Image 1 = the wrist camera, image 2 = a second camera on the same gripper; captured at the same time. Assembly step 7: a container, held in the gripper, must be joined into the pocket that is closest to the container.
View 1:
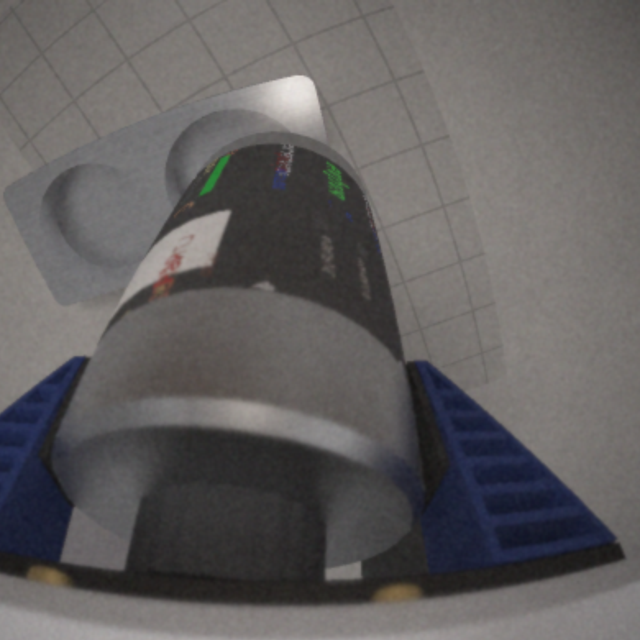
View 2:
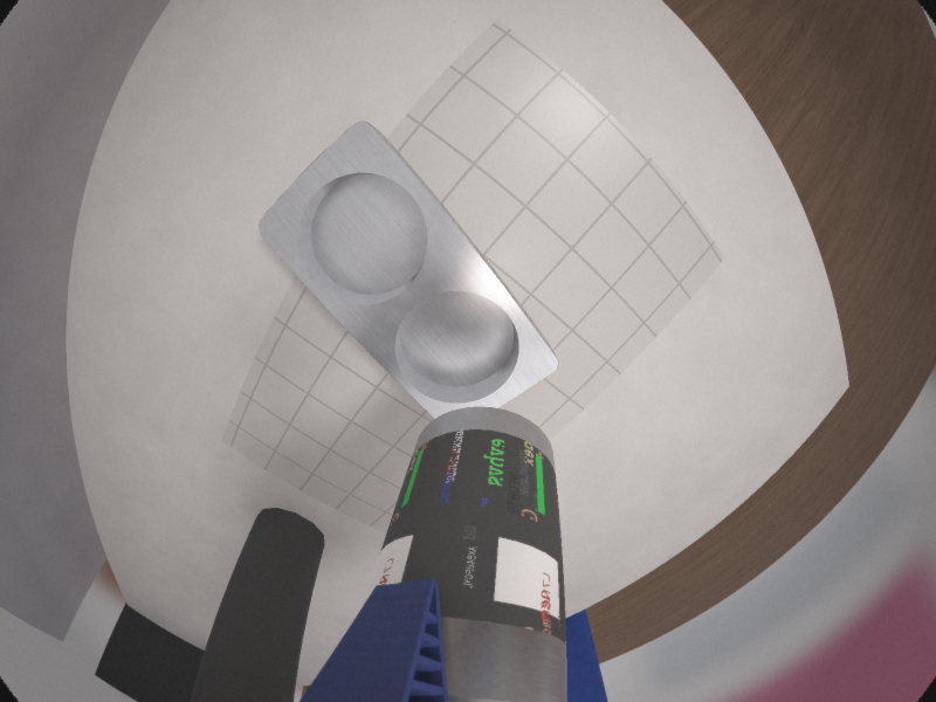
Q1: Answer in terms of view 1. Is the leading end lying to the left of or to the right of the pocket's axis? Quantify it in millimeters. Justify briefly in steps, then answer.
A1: Leading end at [277, 215], pocket at [235, 179]
Gap along the axis ≈ 64.9 mm
Pushed straight in, it lands at [283, 176]
Its miss has a component of 48.4 px to the right
Scale that way ≈ 2.11 px/mm
Offset = 48.4 / 2.11 = 22.9 mm
Answer: right, 22.9 mm
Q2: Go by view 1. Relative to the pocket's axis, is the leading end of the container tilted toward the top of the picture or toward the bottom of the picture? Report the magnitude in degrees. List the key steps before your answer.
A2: Leading end at [277, 215]
50 mm back along its center line: [262, 308]
If it were straight, that would be at [268, 281]
The difference has a component of 28.0 px toward the bottom of the picture
At about 3.76 px/mm, that's 28.0 / 3.76 = 7.4 mm
Its rear end leans asin(7.4 / 50) = 9° that way, so its leading end points toward the top of the picture
Answer: up, 9°
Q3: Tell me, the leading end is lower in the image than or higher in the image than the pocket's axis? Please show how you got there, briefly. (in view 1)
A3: Leading end at [277, 215], pocket at [235, 179]
Gap along the axis ≈ 64.9 mm
Pushed straight in, it lands at [283, 176]
Its miss has a component of 3.2 px toward the top of the picture
Scale that way ≈ 1.98 px/mm
Offset = 3.2 / 1.98 = 1.6 mm
Answer: higher
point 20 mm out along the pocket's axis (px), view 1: [229, 189]
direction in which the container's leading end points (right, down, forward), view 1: [0.07, -0.77, 0.63]
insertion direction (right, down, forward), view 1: [0.04, -0.67, 0.74]
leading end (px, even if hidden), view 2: [484, 458]
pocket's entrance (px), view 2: [457, 351]
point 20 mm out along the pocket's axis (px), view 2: [457, 368]
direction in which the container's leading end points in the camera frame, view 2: [0.11, -0.46, 0.88]
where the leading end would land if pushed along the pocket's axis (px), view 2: [475, 382]
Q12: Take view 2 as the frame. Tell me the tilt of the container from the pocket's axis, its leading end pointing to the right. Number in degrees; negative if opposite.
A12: 9
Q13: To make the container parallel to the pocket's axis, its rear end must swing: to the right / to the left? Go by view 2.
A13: right
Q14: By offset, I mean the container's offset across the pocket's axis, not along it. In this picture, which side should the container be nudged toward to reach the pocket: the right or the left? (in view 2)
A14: It should be nudged toward the left.
